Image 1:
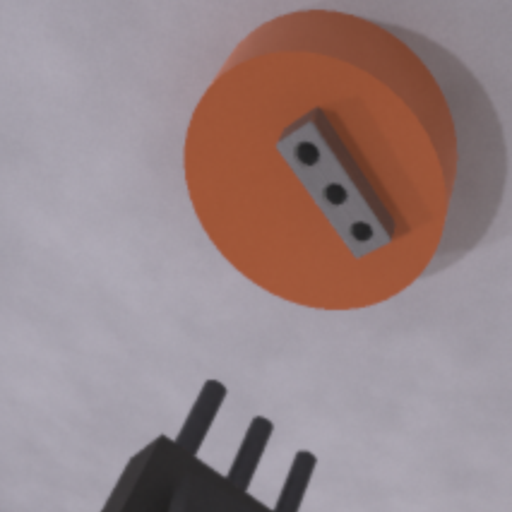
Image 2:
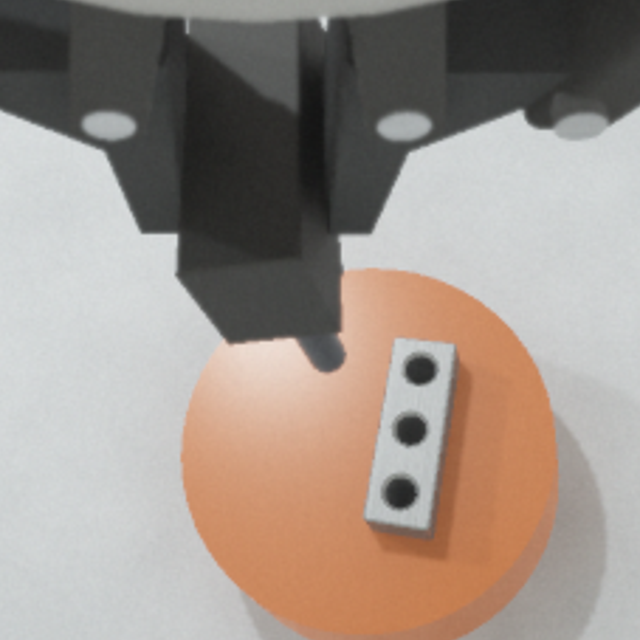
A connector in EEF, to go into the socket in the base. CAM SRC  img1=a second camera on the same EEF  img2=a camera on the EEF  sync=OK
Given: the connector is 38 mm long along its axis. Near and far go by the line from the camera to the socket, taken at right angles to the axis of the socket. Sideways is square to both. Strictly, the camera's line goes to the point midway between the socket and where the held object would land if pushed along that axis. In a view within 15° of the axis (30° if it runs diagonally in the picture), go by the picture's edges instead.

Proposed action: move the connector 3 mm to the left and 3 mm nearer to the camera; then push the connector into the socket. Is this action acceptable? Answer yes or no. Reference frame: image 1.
No. Tilt the connector's rear end 2° to the right and 2° nearer to the camera, pivoting on its leading end. Twist it 12° clockwise, as seen from its rear end. Then make that move, and guide it straight in.
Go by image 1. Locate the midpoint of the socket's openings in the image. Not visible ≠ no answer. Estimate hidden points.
(335, 196)
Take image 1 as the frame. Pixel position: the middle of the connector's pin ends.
(262, 424)
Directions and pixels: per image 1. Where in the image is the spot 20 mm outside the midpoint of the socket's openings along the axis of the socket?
(317, 241)
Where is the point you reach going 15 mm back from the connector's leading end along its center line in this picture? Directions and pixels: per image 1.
(237, 481)
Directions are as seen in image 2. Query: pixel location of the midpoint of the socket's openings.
(410, 428)
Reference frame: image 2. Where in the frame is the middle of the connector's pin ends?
(326, 271)
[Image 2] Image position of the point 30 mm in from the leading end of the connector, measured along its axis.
(261, 151)
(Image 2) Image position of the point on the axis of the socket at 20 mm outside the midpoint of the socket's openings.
(395, 391)
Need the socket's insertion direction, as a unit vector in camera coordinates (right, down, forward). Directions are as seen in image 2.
[0.25, 0.48, 0.84]
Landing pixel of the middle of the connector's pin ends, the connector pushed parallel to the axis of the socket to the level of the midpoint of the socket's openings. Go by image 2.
(404, 450)
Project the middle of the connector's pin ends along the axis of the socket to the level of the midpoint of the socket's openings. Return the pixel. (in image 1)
(343, 210)
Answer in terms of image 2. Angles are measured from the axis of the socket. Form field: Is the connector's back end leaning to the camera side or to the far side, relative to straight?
The back end leans 2° to the far side.
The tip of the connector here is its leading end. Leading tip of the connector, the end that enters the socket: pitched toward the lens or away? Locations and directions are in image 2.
Toward the lens
